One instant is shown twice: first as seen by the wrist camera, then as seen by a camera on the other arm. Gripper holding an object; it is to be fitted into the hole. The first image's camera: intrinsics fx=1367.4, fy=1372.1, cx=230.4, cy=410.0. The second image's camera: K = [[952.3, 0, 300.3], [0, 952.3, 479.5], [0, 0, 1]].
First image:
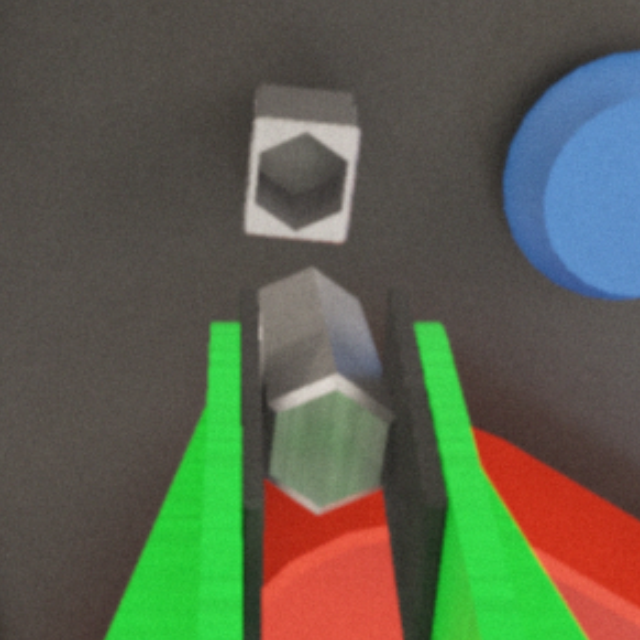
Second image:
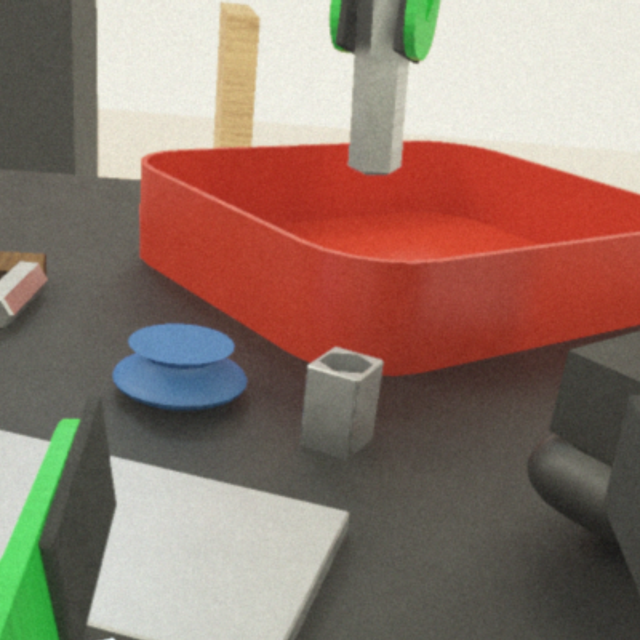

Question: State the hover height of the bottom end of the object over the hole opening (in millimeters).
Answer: 51.1 mm

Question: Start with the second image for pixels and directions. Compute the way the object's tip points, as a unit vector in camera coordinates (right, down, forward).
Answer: [-0.03, 0.83, 0.56]

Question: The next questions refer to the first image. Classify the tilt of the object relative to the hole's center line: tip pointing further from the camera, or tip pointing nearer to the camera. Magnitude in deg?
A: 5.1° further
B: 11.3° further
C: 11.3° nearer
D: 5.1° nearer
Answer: A

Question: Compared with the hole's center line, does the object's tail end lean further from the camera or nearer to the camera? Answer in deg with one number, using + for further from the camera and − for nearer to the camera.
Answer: -5.1

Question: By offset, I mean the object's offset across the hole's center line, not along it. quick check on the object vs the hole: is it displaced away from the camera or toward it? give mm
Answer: away from the camera, 2.0 mm

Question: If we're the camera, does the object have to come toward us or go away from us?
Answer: toward us

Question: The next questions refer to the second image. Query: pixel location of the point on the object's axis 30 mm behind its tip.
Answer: x=383, y=37

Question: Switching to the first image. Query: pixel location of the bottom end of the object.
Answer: x=304, y=321

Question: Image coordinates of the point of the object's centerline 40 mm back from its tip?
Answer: x=328, y=449

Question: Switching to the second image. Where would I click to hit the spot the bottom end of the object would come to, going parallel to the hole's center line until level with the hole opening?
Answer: x=349, y=360

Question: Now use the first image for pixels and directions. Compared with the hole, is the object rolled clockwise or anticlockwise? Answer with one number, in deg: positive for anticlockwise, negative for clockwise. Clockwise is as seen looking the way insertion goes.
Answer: -0.8

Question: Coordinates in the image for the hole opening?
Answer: x=301, y=182

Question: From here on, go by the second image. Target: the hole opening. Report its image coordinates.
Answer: x=346, y=362

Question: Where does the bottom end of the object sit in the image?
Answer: x=374, y=169

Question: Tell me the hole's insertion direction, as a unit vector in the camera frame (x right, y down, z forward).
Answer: [-0.10, 0.86, 0.49]

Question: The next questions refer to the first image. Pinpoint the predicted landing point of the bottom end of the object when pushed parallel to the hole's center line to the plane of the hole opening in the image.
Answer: x=299, y=196

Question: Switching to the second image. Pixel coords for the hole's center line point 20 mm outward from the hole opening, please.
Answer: x=355, y=292

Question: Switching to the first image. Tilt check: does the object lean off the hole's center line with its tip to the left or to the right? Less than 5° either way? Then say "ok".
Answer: ok

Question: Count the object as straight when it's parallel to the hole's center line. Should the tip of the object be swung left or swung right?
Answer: It should be swung right.
